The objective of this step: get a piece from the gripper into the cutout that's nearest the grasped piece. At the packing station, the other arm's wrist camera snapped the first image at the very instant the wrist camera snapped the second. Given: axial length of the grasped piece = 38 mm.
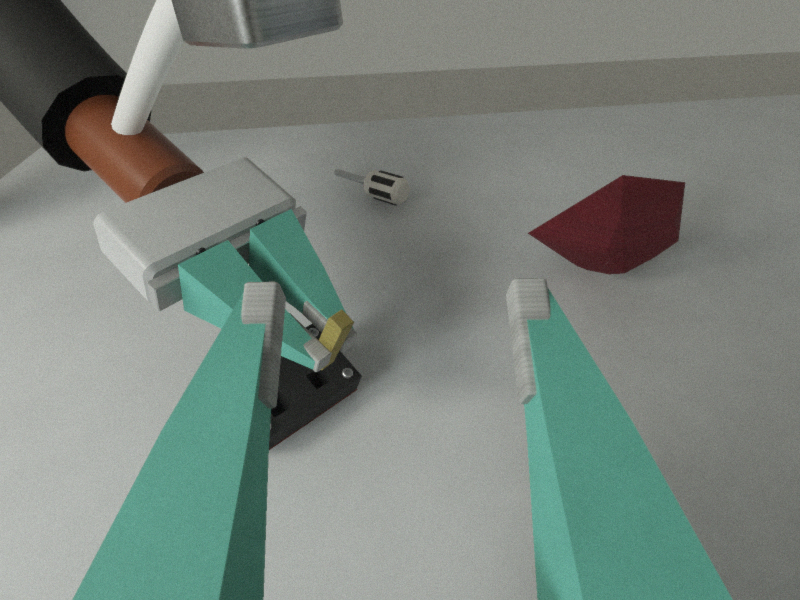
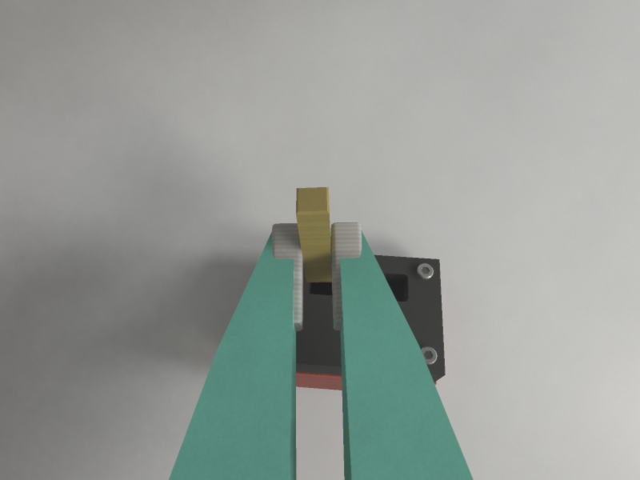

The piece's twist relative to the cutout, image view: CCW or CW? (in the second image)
CCW
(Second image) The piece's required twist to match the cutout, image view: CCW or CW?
CW
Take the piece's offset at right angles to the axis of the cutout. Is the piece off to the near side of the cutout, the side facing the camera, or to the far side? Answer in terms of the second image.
near
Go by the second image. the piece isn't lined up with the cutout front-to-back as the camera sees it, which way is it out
forward, toward the camera
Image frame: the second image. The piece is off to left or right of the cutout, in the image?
Left
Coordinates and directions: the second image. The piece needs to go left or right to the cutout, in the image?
Right
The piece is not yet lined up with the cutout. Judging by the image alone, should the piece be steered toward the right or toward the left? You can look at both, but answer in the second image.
Toward the right
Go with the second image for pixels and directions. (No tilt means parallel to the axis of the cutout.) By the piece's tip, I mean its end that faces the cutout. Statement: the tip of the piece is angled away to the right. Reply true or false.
true
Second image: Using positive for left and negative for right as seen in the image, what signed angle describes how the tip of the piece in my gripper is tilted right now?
-1.9°
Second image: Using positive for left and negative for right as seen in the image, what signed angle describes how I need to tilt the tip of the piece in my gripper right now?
1.9°
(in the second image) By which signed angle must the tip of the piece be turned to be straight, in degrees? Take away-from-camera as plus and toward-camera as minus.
+4.9°
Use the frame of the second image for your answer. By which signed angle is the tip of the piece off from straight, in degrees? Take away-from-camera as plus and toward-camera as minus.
-4.9°
